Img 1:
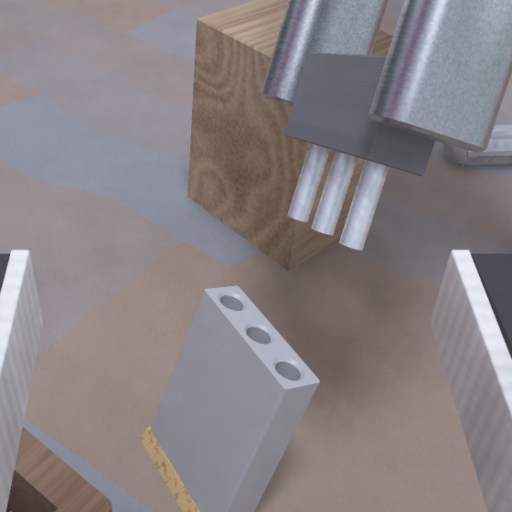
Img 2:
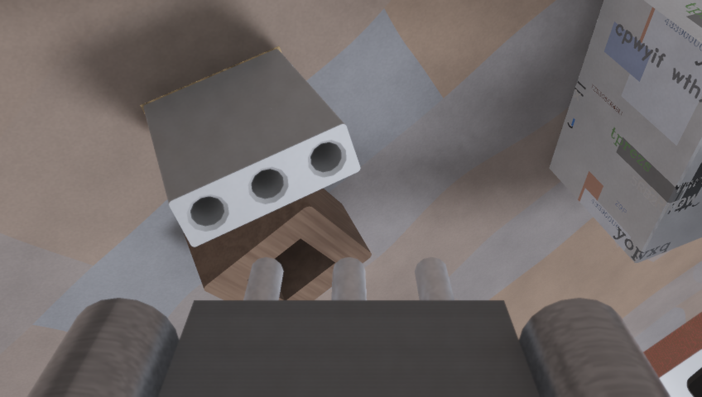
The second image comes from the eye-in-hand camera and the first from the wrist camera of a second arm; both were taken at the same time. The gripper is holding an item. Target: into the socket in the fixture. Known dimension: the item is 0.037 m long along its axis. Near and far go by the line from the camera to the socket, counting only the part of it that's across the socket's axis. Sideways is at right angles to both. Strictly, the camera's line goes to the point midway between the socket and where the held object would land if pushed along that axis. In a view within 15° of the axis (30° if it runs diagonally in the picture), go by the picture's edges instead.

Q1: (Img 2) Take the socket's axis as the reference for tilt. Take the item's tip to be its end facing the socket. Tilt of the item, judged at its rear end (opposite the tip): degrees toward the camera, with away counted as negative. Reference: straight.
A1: 13°
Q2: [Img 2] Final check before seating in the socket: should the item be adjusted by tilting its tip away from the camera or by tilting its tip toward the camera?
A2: It should be adjusted by tilting its tip 13° toward the camera.
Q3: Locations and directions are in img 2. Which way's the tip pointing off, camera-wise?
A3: Away from the camera.
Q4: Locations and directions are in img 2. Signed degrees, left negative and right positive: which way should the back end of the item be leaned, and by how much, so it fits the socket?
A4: +16°
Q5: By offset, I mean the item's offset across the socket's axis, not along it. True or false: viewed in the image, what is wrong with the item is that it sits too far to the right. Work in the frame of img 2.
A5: True
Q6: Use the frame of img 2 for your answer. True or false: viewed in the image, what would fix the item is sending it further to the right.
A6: False
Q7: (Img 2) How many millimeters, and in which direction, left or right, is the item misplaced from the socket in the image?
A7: 4 mm, right
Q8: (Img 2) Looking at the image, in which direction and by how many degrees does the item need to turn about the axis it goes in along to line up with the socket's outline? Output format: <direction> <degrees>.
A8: counterclockwise 18
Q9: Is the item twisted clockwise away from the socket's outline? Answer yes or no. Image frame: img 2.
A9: Yes
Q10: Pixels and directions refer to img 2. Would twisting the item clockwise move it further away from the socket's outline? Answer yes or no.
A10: Yes
